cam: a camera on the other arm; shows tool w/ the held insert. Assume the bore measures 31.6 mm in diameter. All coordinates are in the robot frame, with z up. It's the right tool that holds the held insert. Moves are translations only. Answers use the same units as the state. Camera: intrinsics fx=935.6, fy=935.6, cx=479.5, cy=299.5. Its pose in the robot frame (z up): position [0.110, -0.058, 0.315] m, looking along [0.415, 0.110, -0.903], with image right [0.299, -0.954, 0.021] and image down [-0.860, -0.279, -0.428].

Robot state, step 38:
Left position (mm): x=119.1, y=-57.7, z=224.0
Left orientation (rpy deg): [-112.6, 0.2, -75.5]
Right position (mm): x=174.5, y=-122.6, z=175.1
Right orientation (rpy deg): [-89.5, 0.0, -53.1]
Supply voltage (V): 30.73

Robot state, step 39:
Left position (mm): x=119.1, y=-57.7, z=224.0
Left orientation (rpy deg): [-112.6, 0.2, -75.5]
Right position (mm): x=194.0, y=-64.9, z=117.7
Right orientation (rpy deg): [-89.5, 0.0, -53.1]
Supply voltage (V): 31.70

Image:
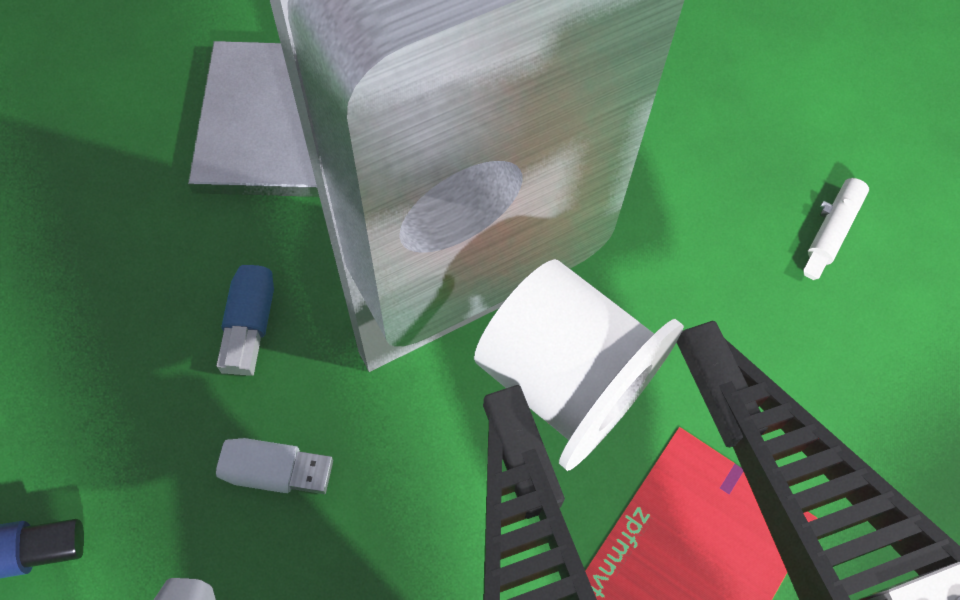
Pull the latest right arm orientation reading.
[-89.5, 0.0, -53.1]
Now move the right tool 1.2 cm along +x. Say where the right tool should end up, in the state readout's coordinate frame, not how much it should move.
x=206.0, y=-64.9, z=117.7
